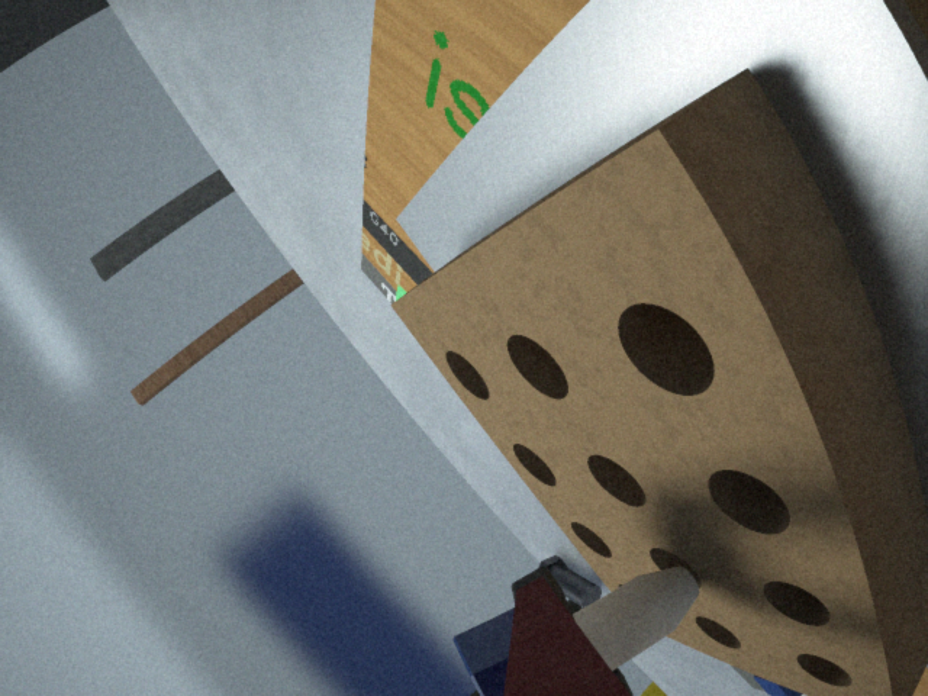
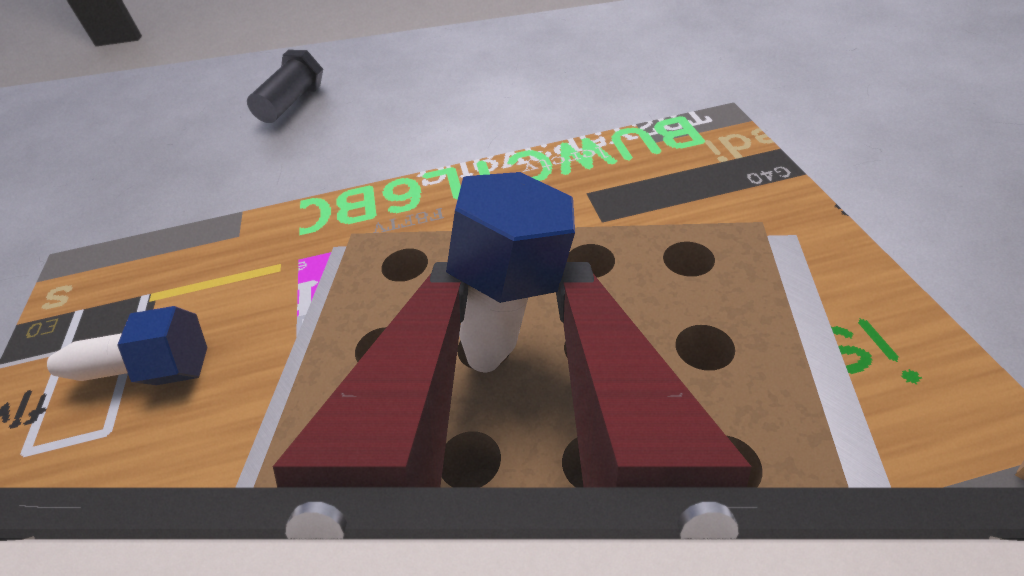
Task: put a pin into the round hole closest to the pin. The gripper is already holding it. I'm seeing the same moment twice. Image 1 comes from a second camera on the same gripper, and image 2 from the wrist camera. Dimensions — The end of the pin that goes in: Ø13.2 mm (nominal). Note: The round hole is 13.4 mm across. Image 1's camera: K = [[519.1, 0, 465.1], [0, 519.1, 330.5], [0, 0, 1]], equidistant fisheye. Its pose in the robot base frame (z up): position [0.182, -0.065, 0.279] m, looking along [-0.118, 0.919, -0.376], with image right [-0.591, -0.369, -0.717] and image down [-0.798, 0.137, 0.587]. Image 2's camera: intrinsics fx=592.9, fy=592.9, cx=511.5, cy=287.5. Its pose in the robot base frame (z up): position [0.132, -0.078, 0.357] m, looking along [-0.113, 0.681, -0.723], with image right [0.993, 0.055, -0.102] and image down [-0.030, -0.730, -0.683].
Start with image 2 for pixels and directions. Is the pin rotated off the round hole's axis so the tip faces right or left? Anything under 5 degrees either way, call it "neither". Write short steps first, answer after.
Tip at (483, 360)
30 mm back along its center line: (505, 258)
If it were straight, that would be at (462, 271)
The difference has a component of 45.0 px right
At about 4.96 px/mm, that's 45.0 / 4.96 = 9.1 mm
Its back end leans asin(9.1 / 30) = 18° that way, so its tip points left
Answer: Left

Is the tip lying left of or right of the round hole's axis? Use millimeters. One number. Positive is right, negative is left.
-1.0

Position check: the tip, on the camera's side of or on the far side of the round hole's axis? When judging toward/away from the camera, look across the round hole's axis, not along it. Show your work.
Image 2: tip at (483, 360), round hole at (484, 347)
Image 1: tip at (687, 581), round hole at (675, 568)
Let g be the gap along the axis, d the offset away from image 2's camera, and s the offset to the right in image 2
s ≈ -1.0 mm
In image 2 it looks -3.0 mm out along the axis: 0.62 g + 0.78 d = -3.0
In image 1 it looks 0.6 mm out along the axis: 0.94 g + 0.29 d - 0.16 s = 0.6
Solving: g = 2.2 mm, d = -5.6 mm
Answer: Camera's side

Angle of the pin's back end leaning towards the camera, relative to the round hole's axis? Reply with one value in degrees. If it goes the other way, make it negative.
-5

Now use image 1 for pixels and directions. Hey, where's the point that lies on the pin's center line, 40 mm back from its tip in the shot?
(502, 690)

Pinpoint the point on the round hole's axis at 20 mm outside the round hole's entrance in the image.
(612, 644)

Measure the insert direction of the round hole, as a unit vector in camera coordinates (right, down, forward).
[0.72, -0.59, 0.38]

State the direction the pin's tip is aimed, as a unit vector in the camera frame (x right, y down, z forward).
[0.90, -0.36, 0.25]

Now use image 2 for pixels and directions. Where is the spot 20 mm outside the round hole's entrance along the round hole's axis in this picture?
(471, 292)

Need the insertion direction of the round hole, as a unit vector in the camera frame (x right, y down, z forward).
[0.10, 0.68, 0.72]

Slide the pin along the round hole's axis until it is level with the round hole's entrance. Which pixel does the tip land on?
(484, 366)

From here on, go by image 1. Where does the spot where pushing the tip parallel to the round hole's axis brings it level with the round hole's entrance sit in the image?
(693, 573)
